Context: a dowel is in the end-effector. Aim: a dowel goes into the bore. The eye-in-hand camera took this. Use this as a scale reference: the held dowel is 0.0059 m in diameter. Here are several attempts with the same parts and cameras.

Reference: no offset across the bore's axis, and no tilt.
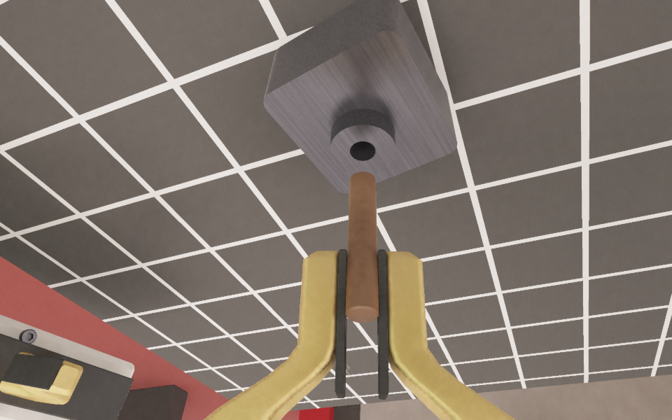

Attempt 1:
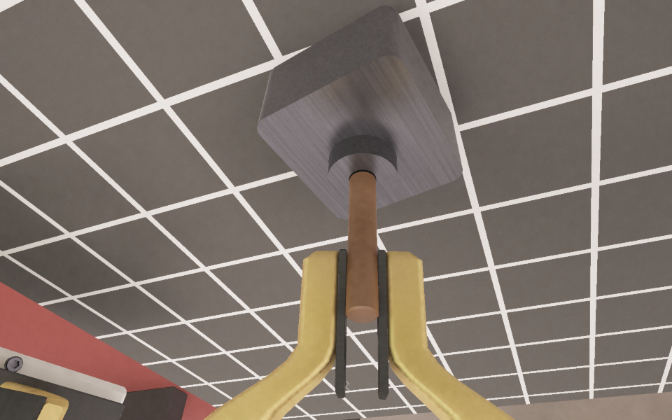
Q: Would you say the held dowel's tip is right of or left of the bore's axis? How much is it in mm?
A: 0.0 mm
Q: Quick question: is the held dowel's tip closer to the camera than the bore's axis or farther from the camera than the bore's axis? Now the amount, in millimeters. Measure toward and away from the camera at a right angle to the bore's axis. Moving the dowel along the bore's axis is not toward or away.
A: 0.0 mm
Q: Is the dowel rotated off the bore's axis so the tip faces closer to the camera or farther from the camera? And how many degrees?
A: 0°
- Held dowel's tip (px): [362, 180]
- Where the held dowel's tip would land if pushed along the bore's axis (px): [362, 179]
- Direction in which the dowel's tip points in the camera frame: [0.04, -0.75, 0.66]

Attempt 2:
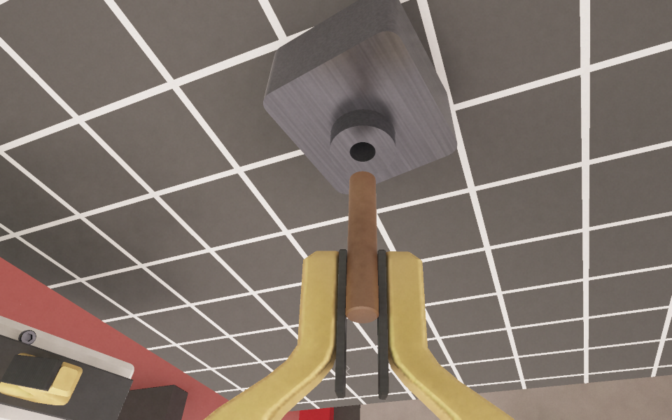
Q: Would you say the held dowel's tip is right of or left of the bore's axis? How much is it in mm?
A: 0.0 mm
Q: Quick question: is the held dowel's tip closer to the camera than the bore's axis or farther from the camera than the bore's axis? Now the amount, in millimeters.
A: 0.1 mm closer
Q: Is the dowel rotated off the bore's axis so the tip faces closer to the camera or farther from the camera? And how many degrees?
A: 0°
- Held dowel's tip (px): [362, 179]
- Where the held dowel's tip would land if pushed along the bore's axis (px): [362, 151]
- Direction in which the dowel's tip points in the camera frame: [0.04, -0.76, 0.65]

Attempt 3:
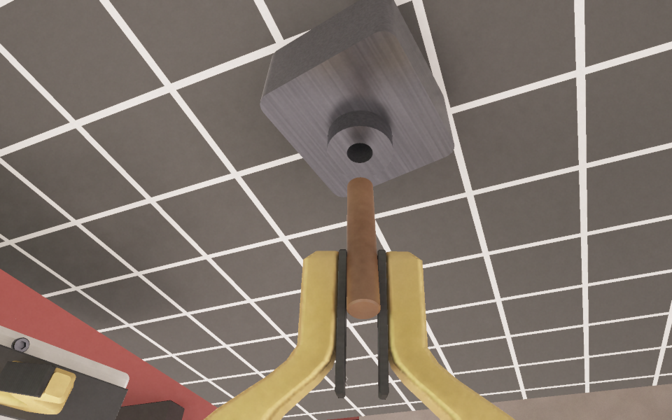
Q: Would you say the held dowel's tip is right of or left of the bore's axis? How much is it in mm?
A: 0.1 mm right
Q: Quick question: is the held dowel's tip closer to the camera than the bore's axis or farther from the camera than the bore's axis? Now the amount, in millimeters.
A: 2.4 mm farther
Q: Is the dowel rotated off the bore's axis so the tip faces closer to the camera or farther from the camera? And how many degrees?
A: 4° farther
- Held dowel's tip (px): [360, 186]
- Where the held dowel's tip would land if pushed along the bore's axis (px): [360, 160]
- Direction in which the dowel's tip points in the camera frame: [0.02, -0.68, 0.73]
